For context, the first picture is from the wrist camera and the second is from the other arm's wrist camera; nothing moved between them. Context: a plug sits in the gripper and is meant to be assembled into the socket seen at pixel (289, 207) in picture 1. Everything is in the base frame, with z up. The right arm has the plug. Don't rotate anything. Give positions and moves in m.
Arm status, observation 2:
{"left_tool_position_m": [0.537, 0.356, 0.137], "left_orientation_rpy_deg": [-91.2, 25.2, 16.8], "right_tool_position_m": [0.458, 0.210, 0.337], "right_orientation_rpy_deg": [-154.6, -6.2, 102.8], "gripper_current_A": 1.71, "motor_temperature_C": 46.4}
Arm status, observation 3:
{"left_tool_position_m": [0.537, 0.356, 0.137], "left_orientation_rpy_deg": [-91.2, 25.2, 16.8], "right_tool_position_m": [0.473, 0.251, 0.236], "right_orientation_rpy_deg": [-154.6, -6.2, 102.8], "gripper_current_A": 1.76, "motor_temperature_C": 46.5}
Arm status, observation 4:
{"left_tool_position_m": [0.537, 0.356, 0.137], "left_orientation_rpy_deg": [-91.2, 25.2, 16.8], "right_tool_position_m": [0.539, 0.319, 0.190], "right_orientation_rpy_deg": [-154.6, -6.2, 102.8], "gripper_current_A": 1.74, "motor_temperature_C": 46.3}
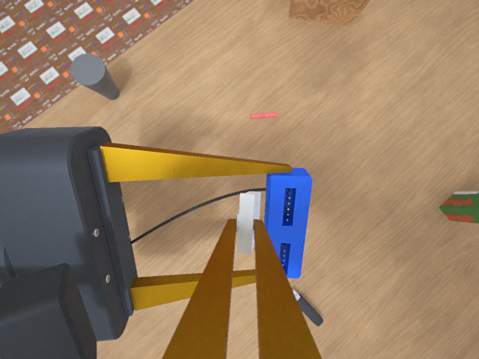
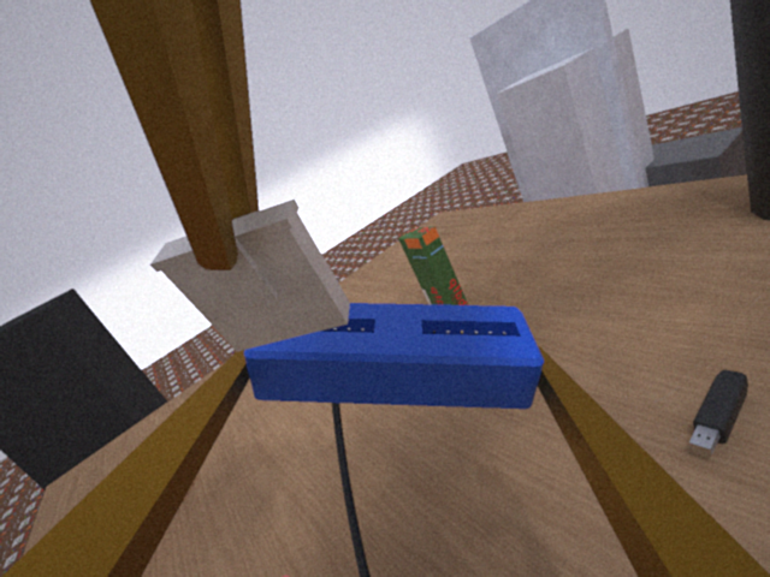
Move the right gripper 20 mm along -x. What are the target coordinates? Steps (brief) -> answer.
Now at [0.539, 0.319, 0.190]
Move by [-0.020, 0.000, 0.000]
x: 0.539 - 0.020 = 0.519
y: 0.319 + 0.000 = 0.319
z: 0.190 + 0.000 = 0.190
Answer: [0.519, 0.319, 0.190]
